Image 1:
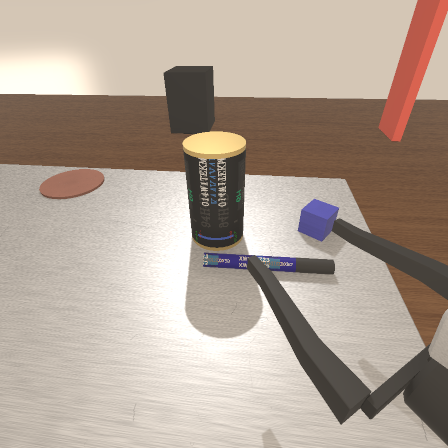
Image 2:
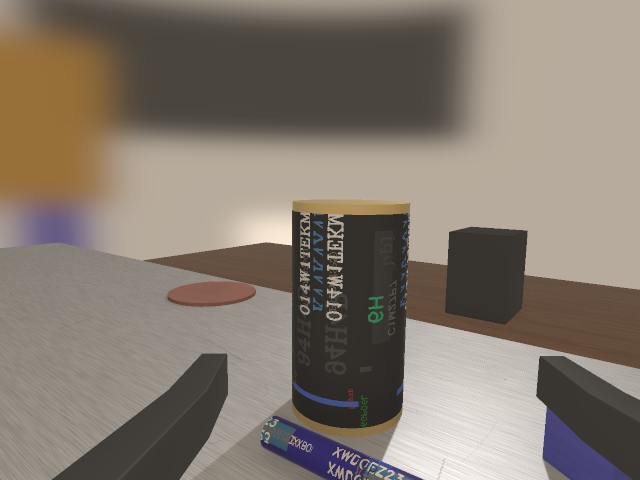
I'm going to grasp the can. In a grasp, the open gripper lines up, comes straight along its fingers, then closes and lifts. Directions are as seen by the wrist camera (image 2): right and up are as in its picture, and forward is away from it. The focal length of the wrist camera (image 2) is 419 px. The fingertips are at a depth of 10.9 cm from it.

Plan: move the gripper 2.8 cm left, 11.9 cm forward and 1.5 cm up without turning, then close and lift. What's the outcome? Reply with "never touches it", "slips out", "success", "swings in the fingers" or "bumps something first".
bumps something first

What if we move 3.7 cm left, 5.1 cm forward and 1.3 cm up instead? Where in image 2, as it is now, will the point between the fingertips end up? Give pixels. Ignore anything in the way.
[267, 297]

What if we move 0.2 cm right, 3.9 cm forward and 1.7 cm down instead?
[372, 386]

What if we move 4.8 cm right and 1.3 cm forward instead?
[540, 361]

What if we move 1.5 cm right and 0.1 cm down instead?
[440, 380]
